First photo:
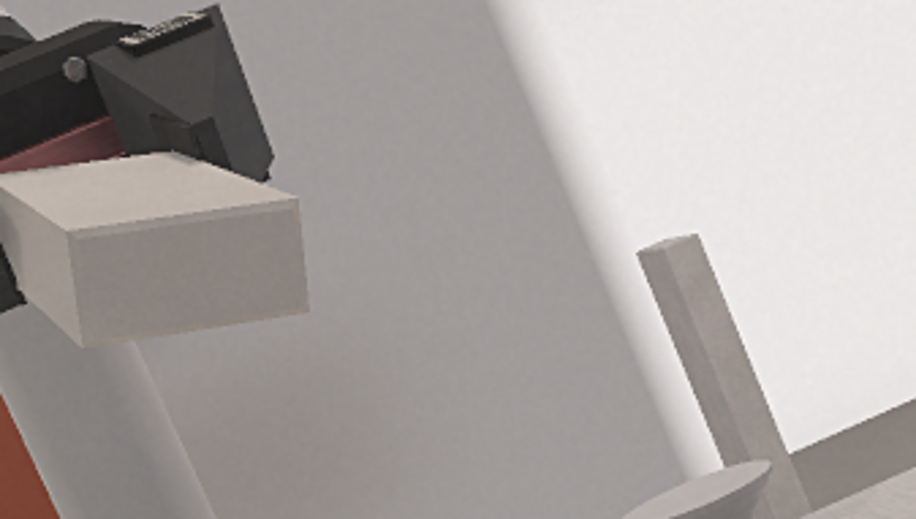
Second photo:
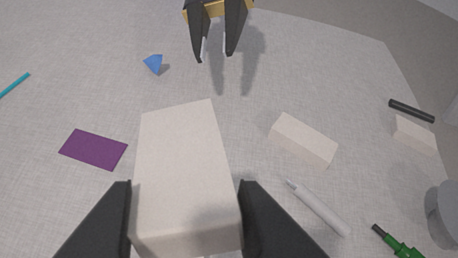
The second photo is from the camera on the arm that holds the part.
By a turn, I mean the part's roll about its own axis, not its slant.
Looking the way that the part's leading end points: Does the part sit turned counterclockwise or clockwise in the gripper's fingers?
Counterclockwise
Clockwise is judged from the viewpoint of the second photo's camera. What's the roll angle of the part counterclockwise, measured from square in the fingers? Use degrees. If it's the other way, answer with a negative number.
+14.7
